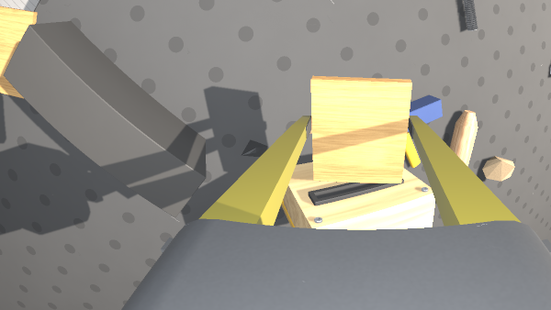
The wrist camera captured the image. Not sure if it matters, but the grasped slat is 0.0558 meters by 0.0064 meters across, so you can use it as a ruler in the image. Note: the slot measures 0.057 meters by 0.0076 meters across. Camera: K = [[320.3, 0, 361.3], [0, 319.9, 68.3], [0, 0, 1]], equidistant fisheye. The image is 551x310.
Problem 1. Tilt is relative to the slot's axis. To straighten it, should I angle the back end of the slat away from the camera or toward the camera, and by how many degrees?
Away from the camera, 6.0 degrees

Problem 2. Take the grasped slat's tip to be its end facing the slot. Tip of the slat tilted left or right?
Left

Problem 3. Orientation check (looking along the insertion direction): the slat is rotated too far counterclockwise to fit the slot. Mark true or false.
False
